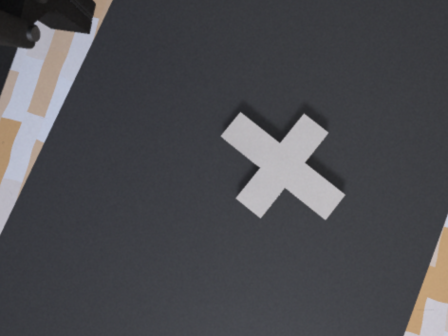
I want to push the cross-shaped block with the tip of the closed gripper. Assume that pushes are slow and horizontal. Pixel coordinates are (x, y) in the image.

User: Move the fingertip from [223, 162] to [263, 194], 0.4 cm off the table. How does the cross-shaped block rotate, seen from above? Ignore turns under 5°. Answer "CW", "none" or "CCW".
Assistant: CCW
